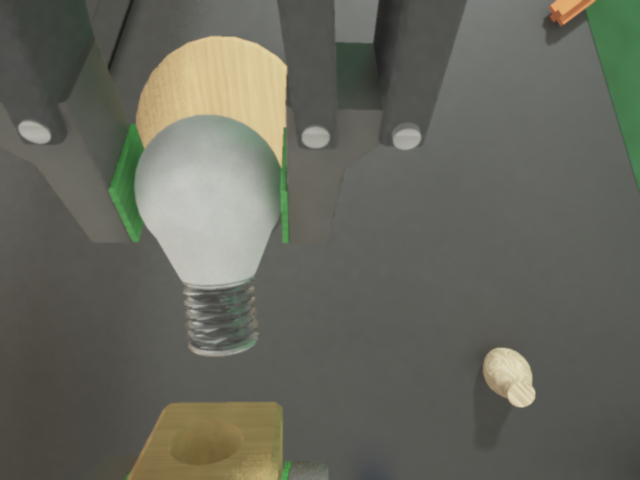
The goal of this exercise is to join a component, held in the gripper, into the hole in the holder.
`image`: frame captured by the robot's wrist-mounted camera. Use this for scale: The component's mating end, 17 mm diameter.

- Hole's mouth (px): [206, 441]
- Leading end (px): [223, 342]
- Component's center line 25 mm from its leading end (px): [216, 240]
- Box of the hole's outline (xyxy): [168, 420, 243, 465]
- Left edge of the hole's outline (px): [168, 446]
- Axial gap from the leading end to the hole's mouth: 24.6 mm
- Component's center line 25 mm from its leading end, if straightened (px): [220, 240]
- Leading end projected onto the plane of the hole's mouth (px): [226, 434]
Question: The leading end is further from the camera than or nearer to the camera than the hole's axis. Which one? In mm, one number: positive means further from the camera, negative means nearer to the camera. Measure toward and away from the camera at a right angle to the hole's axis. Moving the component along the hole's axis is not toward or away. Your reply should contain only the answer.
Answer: 1.7
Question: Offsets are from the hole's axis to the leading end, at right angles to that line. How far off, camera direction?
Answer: 1.7 mm too far from the camera.
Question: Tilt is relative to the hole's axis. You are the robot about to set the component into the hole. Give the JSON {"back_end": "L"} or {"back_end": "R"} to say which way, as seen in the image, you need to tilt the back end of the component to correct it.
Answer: {"back_end": "R"}
